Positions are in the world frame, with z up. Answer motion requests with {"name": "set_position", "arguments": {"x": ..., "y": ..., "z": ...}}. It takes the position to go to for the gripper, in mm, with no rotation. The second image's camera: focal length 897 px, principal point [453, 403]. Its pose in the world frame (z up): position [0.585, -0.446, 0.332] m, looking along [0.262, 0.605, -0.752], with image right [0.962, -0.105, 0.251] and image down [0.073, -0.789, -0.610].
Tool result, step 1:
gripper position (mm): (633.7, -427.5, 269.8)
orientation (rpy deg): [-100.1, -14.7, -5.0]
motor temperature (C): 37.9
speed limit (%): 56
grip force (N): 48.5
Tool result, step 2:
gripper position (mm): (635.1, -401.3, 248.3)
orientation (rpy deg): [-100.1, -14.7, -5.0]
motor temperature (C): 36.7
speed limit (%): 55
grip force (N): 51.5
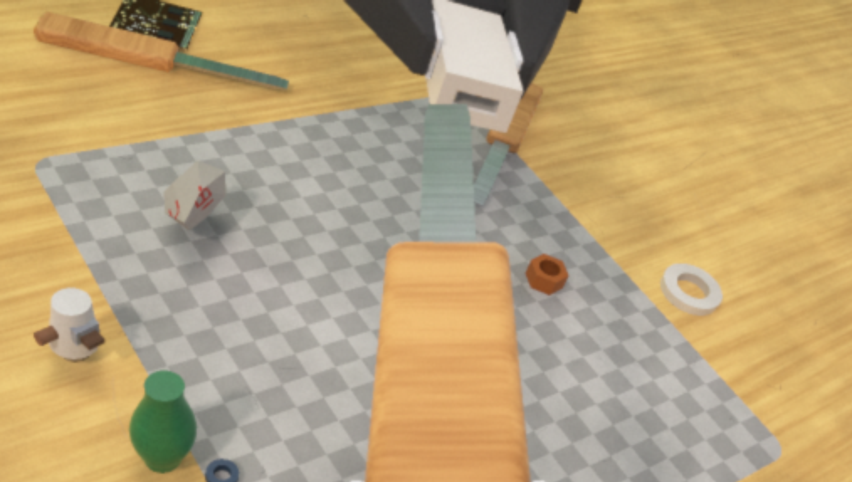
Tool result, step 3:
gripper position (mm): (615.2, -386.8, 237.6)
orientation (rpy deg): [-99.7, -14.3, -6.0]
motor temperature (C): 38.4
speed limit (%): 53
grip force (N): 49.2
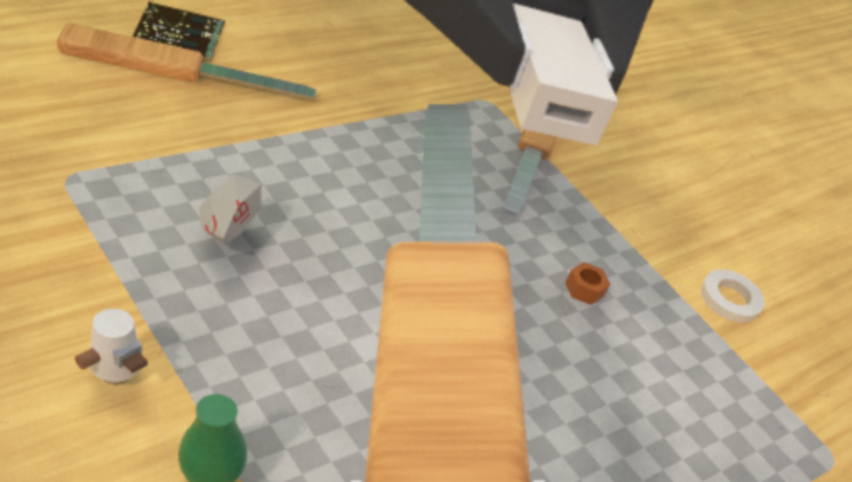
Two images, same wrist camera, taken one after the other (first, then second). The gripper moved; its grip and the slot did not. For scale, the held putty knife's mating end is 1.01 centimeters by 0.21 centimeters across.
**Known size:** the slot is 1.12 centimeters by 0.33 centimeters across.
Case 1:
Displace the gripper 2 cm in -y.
{"name": "set_position", "arguments": {"x": 615.2, "y": -406.8, "z": 237.6}}
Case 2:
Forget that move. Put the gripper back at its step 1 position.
{"name": "set_position", "arguments": {"x": 633.7, "y": -427.5, "z": 269.8}}
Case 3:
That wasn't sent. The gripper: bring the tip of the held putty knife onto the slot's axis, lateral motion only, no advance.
{"name": "set_position", "arguments": {"x": 644.5, "y": -386.6, "z": 240.0}}
